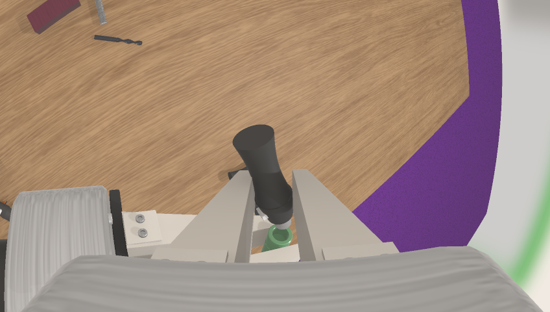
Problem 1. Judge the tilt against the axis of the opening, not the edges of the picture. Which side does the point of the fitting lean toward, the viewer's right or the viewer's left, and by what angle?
The viewer's right, 25°

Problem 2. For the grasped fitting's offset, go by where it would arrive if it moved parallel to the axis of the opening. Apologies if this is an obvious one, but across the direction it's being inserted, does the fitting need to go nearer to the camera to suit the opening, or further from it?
nearer

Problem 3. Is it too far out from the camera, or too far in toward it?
Too far out from the camera, 3 mm.

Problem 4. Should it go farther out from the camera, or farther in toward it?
Farther in toward the camera, 3 mm.
